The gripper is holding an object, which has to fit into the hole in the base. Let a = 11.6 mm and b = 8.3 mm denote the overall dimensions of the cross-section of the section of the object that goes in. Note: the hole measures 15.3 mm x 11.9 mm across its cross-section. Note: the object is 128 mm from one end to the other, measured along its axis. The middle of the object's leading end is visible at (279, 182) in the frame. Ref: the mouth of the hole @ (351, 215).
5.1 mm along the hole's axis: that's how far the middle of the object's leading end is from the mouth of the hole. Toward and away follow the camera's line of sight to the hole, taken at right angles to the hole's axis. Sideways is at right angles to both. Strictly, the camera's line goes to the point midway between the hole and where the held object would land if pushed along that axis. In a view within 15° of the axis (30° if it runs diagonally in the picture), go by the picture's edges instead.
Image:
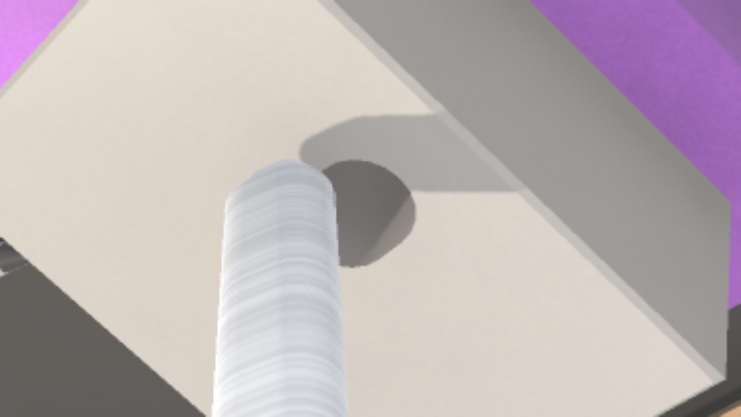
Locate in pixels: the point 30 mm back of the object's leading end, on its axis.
(279, 376)
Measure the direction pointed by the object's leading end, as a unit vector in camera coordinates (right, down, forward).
[0.00, -0.54, 0.84]
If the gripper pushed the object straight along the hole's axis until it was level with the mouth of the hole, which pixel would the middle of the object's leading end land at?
(293, 157)
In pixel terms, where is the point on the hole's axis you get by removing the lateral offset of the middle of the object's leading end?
(339, 241)
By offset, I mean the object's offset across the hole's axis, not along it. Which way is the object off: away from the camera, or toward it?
toward
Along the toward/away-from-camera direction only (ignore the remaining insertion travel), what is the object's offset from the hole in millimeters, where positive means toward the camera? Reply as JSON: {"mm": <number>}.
{"mm": 3}
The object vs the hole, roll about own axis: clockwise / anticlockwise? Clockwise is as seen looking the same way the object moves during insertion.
Clockwise
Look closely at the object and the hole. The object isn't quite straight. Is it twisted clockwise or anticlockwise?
clockwise
